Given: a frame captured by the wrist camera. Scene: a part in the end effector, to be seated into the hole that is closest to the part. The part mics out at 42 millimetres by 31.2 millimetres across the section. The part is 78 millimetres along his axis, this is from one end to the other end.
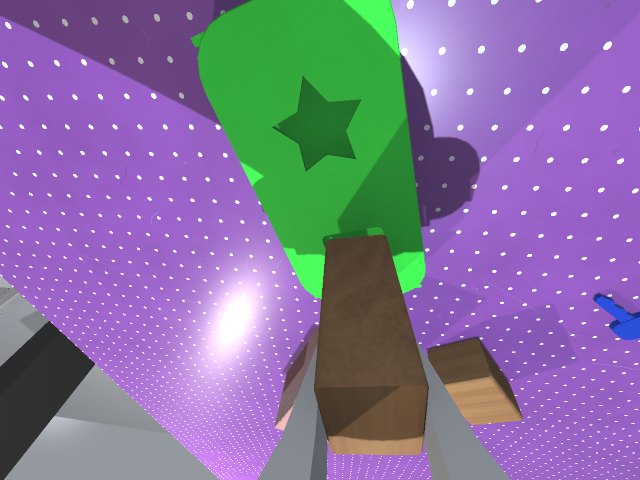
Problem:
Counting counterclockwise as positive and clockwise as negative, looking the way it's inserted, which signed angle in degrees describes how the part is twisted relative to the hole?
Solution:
-9°

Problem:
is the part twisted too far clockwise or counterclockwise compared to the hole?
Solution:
clockwise

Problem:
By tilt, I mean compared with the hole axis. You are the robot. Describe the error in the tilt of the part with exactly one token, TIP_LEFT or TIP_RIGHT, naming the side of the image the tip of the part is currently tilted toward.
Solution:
TIP_LEFT

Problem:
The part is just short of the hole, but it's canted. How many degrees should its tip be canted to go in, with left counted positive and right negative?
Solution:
-4°

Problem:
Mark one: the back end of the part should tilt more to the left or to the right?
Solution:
left

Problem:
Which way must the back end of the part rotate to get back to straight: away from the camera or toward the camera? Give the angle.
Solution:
Away from the camera, 7°

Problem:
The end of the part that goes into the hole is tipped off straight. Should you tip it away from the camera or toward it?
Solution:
toward

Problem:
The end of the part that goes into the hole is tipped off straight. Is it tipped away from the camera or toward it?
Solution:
away
